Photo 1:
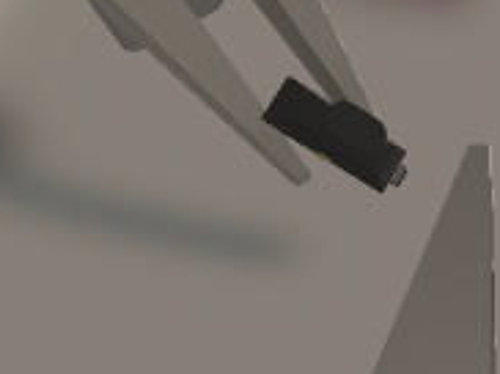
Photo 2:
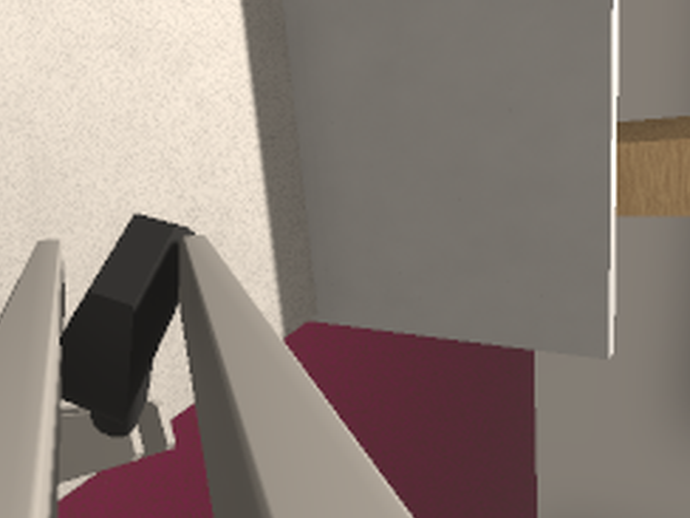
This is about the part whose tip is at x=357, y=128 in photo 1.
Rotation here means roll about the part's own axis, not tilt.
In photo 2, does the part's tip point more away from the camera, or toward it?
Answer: Away
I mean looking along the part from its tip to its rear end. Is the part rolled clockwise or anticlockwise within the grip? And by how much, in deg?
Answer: Anticlockwise, 24°
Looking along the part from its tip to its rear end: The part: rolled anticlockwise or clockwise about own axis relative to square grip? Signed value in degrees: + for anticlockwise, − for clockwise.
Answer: 24
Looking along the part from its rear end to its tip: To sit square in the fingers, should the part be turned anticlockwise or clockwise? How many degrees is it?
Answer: Anticlockwise, 24°
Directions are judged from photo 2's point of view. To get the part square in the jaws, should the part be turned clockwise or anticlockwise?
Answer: Anticlockwise
